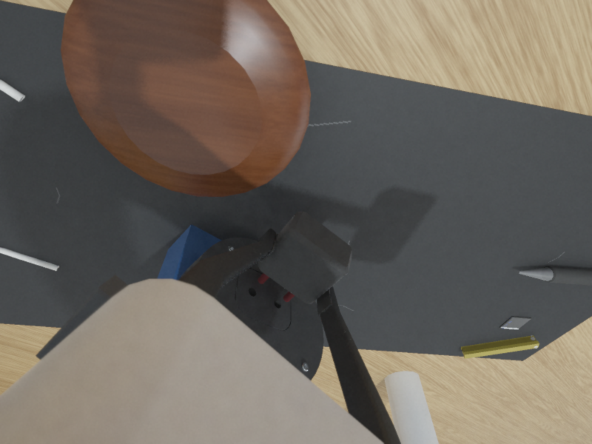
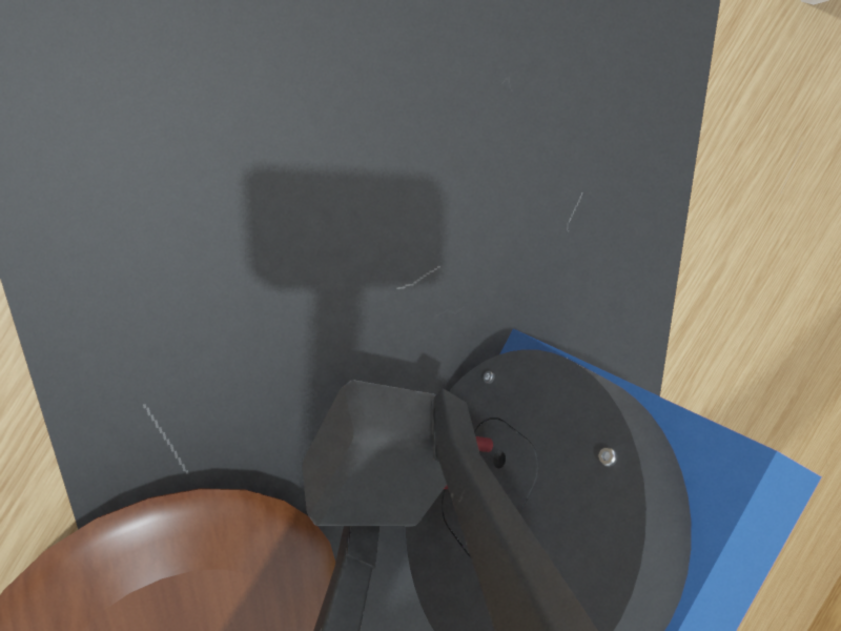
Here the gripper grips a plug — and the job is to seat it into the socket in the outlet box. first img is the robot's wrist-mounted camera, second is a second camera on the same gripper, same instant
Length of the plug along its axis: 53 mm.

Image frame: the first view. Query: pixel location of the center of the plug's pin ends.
[273, 290]

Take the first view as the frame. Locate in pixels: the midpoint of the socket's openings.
[265, 298]

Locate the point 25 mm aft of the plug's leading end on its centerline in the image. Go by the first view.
[295, 267]

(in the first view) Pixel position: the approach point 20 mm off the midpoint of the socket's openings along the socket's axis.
[287, 282]

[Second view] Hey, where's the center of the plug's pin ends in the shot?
[475, 464]

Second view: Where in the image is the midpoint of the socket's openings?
[485, 485]

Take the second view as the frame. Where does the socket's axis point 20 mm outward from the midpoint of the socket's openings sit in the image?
[439, 473]

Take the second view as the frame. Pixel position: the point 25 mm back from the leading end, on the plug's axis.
[410, 458]

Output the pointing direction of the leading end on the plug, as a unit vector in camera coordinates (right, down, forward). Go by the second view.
[0.84, 0.23, 0.49]

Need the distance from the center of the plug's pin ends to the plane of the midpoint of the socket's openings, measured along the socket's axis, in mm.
2.9 mm

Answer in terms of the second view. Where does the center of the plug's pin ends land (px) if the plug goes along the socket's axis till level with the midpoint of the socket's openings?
[481, 466]

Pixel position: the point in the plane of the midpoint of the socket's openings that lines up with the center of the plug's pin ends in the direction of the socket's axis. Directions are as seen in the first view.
[270, 292]

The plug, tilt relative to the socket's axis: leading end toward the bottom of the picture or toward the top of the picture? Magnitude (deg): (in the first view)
down, 7°

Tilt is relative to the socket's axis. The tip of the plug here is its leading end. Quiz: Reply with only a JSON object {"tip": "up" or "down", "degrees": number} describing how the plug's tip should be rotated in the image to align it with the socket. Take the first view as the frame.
{"tip": "up", "degrees": 7}

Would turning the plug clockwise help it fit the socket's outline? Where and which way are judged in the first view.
No.

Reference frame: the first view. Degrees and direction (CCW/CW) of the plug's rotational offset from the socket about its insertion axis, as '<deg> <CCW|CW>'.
20 CW

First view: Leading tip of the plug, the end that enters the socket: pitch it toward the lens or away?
Toward the lens

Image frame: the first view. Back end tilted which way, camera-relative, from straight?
Toward the camera.

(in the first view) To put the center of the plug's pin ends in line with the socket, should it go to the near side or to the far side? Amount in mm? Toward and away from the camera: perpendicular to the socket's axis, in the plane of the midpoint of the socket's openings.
near side, 6.6 mm

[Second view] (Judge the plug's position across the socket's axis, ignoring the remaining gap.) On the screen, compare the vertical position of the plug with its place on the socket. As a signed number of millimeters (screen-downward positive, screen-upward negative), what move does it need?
+5.4 mm

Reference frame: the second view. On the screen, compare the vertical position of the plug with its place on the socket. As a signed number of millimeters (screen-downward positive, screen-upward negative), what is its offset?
-5.4 mm
